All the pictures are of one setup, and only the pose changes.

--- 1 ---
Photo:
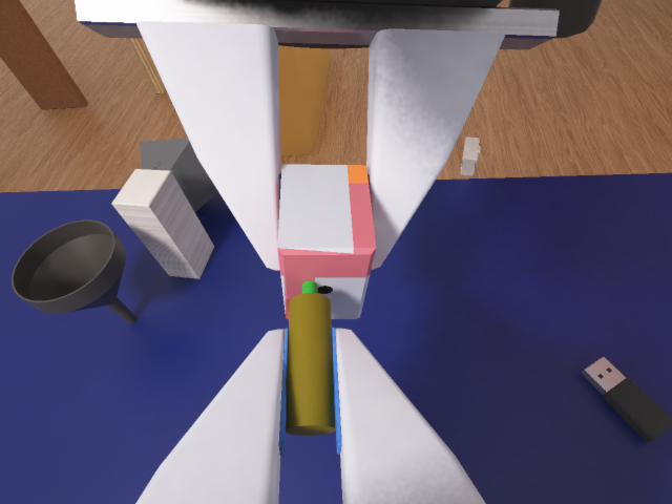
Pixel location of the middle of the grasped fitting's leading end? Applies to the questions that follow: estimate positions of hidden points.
(309,284)

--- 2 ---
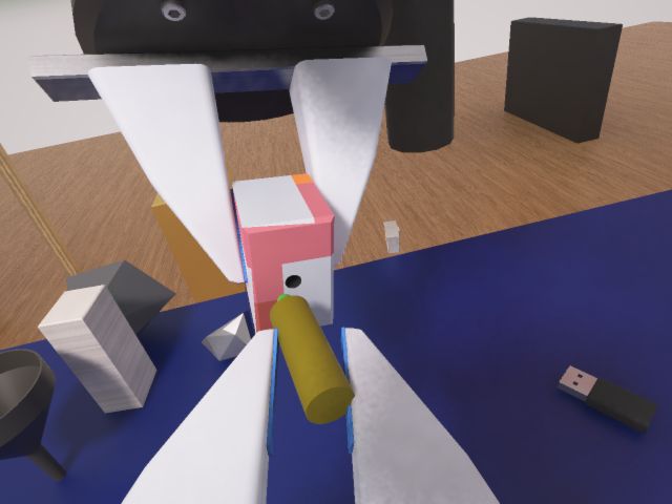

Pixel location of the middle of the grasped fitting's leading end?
(284,299)

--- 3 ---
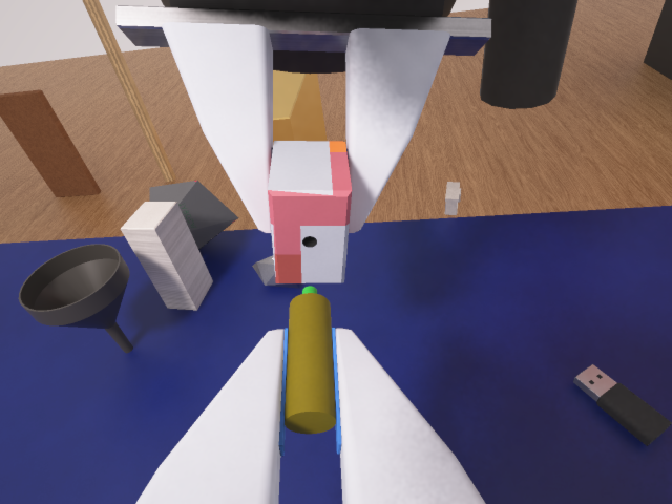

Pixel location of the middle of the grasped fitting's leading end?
(310,290)

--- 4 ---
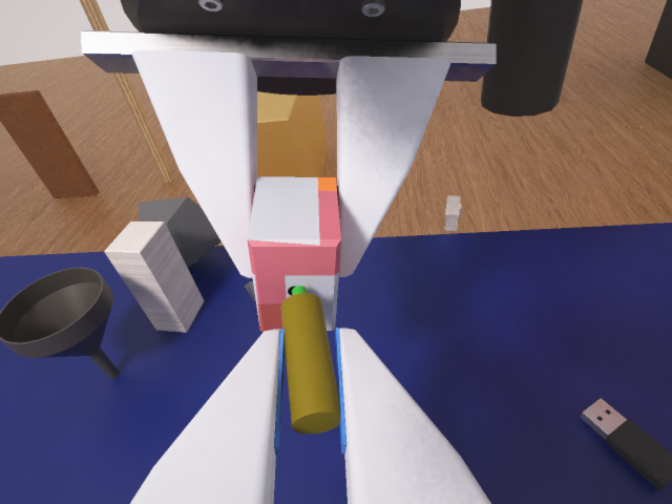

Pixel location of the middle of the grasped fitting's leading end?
(299,290)
